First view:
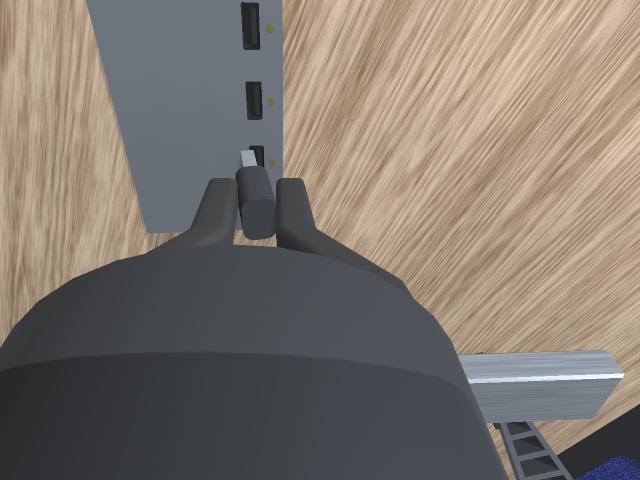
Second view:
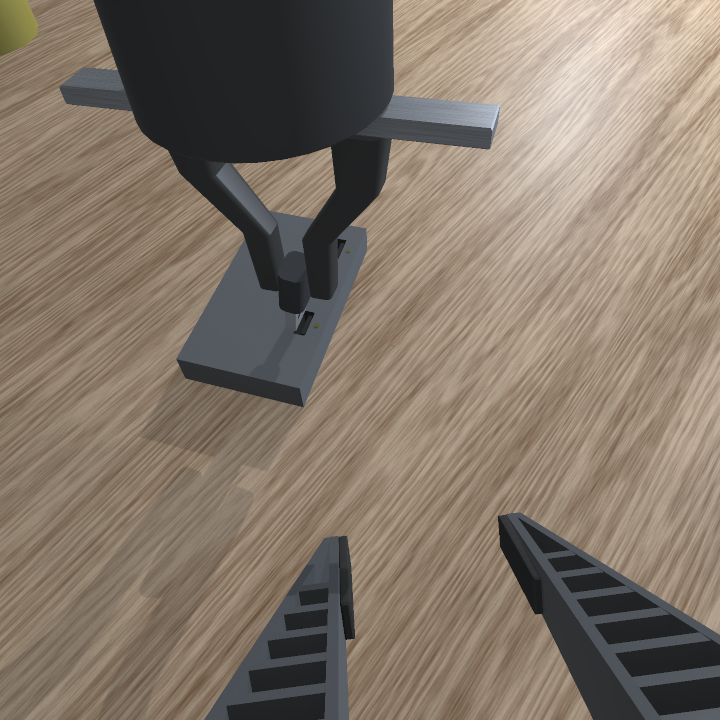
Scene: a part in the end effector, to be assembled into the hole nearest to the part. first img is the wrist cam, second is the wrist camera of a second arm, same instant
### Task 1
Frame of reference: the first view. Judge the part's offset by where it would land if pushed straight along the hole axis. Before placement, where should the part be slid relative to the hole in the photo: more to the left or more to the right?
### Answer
It should be slid more to the right.

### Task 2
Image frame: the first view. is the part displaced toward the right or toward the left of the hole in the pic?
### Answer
toward the left
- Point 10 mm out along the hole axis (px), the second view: [301, 306]
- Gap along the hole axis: 2.0 mm
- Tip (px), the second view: [295, 318]
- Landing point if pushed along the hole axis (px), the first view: [247, 162]
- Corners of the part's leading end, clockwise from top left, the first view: [239, 150], [253, 149], [254, 180], [242, 181]
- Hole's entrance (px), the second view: [304, 322]
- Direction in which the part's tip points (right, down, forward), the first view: [-0.22, -0.63, 0.75]
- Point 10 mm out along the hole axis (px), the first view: [257, 177]
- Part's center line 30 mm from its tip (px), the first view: [259, 218]
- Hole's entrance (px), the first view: [257, 161]
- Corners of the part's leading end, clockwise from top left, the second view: [295, 306], [306, 309], [295, 331], [285, 328]
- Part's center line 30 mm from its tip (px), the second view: [295, 267]
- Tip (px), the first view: [247, 165]

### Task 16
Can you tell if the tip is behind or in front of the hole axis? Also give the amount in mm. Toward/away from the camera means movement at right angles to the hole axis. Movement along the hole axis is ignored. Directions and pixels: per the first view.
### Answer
Behind, 0.4 mm
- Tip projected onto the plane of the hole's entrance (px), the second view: [296, 321]

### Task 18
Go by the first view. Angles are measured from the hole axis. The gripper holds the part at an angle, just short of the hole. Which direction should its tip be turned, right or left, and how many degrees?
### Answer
Right, 6.6 degrees

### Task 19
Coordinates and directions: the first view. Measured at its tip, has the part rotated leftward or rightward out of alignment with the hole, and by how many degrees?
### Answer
Leftward, 6.6°

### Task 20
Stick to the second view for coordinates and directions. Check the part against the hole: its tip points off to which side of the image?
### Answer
Left

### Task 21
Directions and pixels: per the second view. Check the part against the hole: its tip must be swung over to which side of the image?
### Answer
Right
